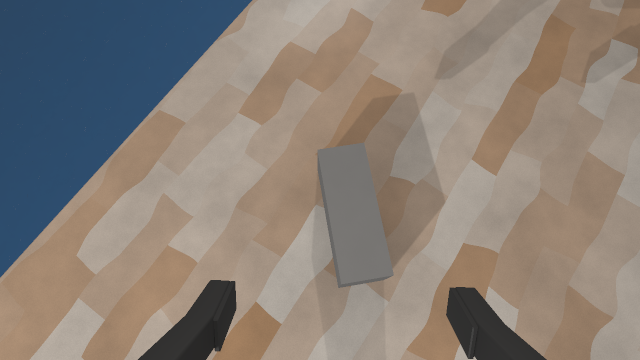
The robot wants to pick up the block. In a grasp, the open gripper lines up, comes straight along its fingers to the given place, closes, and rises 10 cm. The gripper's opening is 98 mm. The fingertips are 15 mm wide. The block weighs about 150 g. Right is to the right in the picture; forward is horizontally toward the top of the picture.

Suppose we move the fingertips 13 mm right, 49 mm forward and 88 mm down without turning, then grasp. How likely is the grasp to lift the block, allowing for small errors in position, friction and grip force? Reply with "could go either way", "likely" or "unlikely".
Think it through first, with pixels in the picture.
Open fingertips: (284, 229) and (418, 233)
Their height above the table: 40 mm
Way in: clear.
The fingers overlap it by 10 mm from their tips.
Width at the pads: 38 mm
Once gripped, the pads press on it about 10° from head-on.
Weight: about 150 g
Center of mass: (351, 216)
The pads can hold that.
Answer: likely

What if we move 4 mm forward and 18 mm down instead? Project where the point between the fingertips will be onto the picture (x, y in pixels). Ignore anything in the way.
(339, 291)
